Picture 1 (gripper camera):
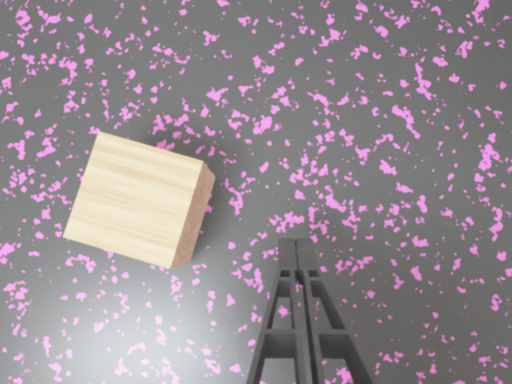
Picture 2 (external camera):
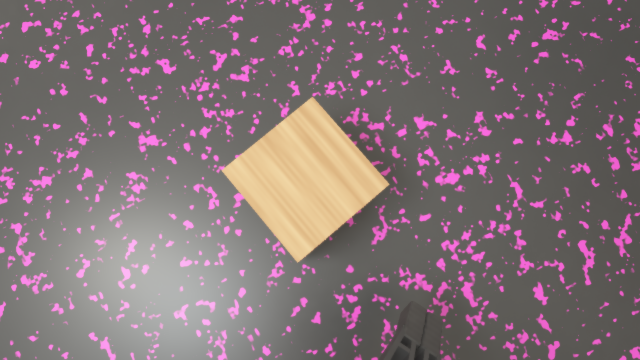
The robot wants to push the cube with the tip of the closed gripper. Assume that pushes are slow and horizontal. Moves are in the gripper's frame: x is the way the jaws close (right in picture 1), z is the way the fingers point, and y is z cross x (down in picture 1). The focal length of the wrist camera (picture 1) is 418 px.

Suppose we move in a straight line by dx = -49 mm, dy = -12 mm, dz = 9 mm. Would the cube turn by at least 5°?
No
